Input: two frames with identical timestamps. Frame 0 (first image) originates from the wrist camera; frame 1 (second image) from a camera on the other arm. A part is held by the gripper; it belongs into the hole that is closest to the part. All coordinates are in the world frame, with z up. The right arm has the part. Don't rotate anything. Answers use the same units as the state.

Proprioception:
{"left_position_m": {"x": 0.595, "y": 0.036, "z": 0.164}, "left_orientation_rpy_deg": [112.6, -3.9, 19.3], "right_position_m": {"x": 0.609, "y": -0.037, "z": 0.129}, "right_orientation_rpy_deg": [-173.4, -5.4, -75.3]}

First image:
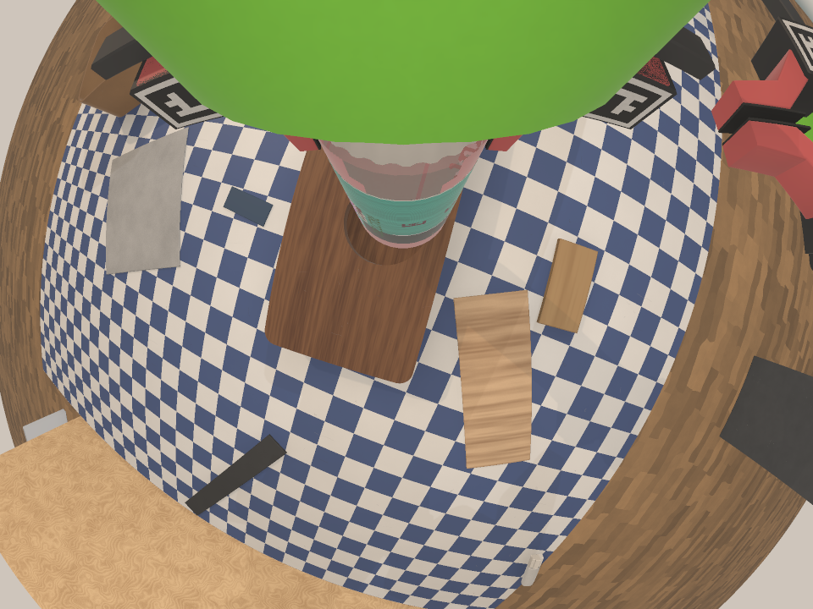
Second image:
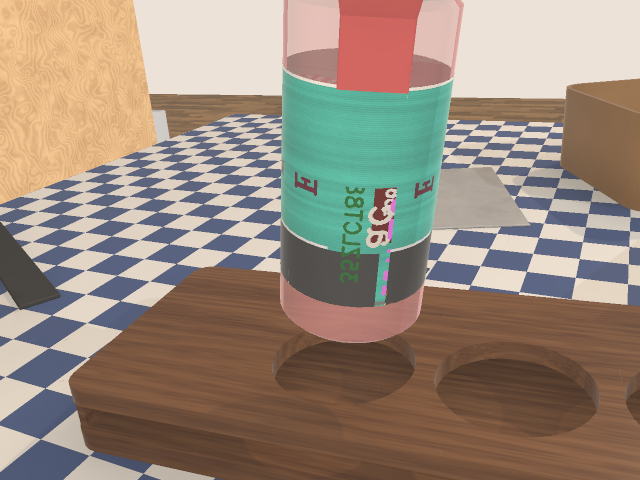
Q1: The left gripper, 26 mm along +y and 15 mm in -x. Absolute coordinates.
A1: {"x": 0.580, "y": 0.062, "z": 0.164}
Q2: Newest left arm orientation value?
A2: [112.6, -3.9, 19.3]
